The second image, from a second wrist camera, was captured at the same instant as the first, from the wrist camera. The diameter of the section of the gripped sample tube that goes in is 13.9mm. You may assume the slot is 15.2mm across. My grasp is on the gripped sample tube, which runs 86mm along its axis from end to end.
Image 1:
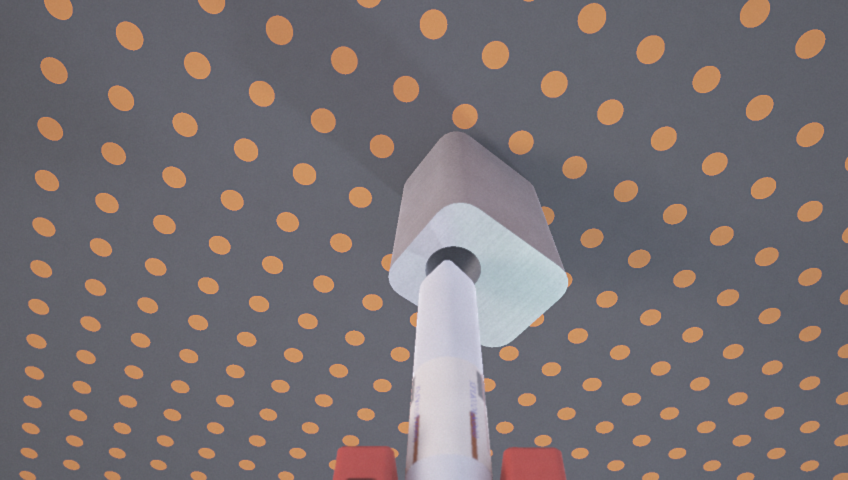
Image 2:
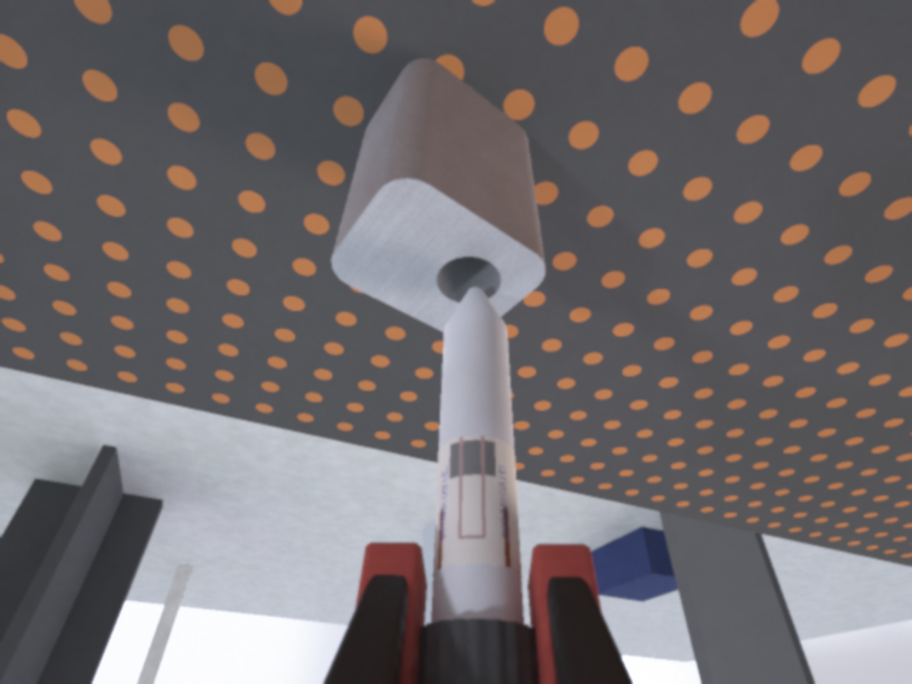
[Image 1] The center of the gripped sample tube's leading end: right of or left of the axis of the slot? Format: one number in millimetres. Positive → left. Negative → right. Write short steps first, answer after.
Tip at (447, 265), slot at (453, 270)
Gap along the axis ≈ 1.4 mm
Pushed straight in, it lands at (447, 263)
Its miss has a component of 5.6 px left
Scale that way ≈ 3.69 px/mm
Offset = 5.6 / 3.69 = 1.5 mm
Answer: 1.5
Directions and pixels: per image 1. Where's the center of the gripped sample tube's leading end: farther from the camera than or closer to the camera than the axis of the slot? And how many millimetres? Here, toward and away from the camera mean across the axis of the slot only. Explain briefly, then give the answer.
Image 1: tip at (447, 265), slot at (453, 270)
Image 2: tip at (475, 292), slot at (468, 281)
Let g be the gap along the axis, d the offset away from image 1's camera, and s the offset to the right in image 1
s ≈ -1.5 mm
In image 1 it looks -1.2 mm out along the axis: 0.55 g + 0.84 d + 0.01 s = -1.2
In image 2 it looks 2.6 mm out along the axis: 0.68 g - 0.73 d + 0.02 s = 2.6
Solving: g = 1.4 mm, d = -2.3 mm
Answer: Closer, 2.3 mm
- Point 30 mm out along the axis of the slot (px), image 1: (454, 344)
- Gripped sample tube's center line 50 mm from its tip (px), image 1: (448, 413)
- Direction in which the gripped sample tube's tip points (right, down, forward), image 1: [0.03, -0.51, 0.86]
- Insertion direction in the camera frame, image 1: [0.03, -0.51, 0.86]
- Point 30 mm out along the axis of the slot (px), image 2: (468, 385)
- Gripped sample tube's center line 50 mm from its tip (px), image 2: (476, 493)
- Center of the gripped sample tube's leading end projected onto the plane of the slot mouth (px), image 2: (475, 288)
